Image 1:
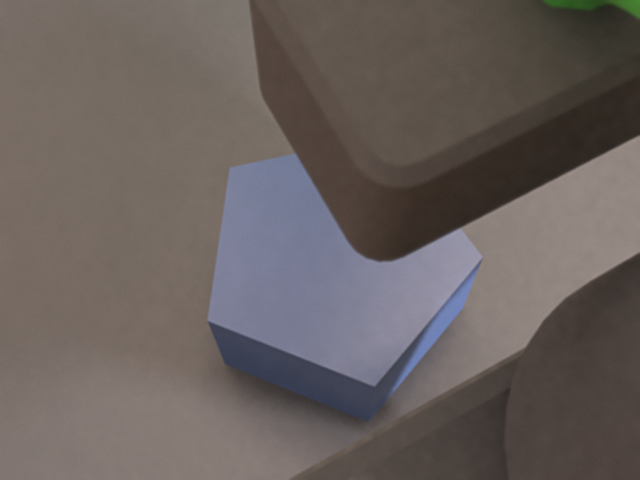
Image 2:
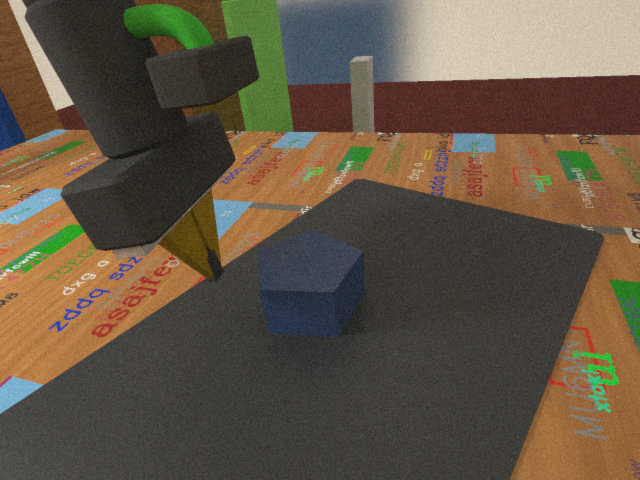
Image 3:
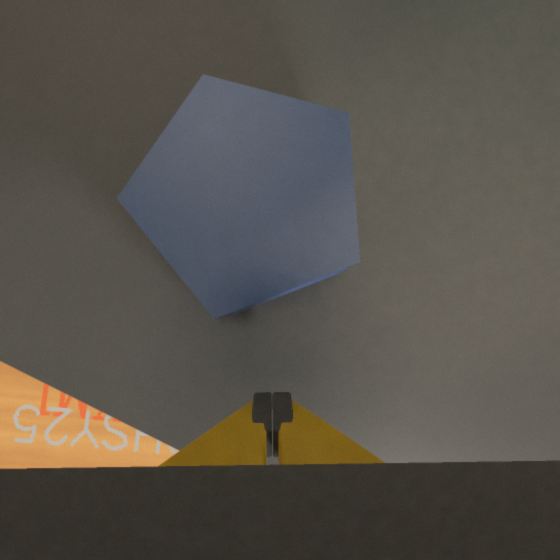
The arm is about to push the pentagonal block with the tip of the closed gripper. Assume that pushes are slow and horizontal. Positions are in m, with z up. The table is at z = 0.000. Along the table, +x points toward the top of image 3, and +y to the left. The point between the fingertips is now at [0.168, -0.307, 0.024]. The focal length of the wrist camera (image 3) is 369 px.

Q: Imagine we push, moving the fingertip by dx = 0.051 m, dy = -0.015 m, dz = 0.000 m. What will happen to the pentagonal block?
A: It slides, and turns counterclockwise by about 15° (seen from above).

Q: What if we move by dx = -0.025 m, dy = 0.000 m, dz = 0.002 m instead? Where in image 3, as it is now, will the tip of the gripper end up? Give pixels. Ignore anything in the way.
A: [272, 487]

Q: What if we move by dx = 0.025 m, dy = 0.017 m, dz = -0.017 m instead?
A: [227, 323]

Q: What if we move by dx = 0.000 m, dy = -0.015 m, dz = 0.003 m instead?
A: [320, 405]

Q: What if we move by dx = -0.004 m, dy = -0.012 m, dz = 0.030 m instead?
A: [324, 452]

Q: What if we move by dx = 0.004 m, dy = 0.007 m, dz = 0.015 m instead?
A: [249, 401]
